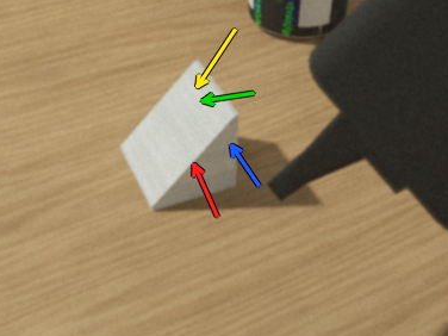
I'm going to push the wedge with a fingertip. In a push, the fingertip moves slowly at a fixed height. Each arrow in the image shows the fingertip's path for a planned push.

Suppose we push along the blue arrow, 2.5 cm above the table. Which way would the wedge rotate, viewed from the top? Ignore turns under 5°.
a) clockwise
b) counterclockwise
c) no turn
b
